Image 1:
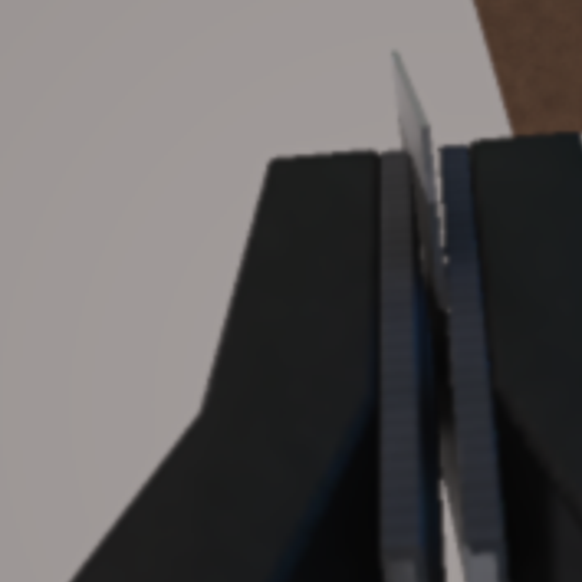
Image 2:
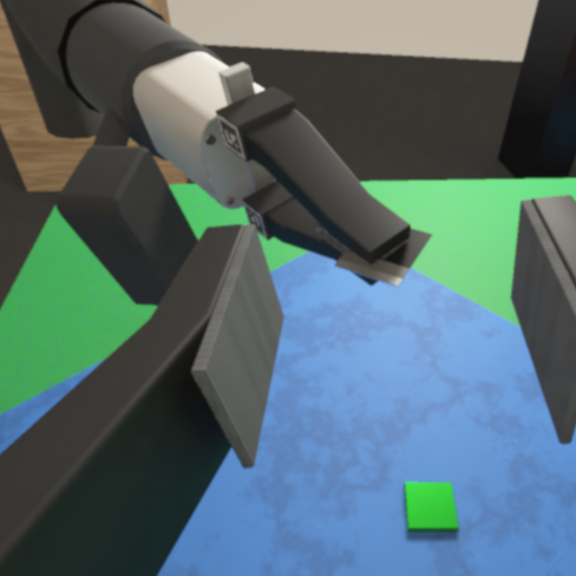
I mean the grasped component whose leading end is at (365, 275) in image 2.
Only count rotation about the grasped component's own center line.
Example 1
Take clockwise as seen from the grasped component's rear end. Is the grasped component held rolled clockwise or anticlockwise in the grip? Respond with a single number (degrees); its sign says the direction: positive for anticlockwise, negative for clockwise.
-4.7
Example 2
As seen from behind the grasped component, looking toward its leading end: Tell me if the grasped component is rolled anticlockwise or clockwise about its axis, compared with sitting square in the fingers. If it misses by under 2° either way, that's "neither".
Clockwise
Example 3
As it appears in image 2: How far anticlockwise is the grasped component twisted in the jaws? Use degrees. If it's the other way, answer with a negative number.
4.7
